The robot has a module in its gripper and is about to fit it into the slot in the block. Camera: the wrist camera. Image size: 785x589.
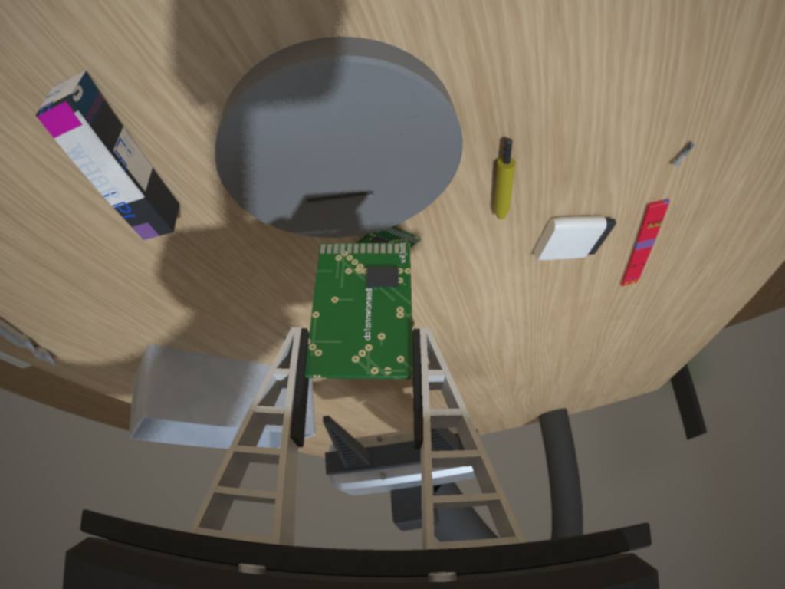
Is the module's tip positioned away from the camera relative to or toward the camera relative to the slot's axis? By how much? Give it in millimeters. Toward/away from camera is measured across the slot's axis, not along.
toward, 30.5 mm

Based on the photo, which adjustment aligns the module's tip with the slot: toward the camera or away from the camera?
away
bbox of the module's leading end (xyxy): [320, 242, 410, 246]
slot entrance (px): [339, 197]
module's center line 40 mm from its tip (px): [359, 367]
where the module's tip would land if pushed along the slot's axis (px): [354, 141]
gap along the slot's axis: 46.5 mm
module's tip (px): [364, 244]
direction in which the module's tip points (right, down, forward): [0.00, -0.83, 0.55]
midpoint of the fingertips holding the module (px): [361, 335]
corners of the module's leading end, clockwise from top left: [320, 243], [410, 242], [409, 246], [320, 246]

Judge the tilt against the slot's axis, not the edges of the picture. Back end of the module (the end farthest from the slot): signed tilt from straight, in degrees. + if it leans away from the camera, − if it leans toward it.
-5°
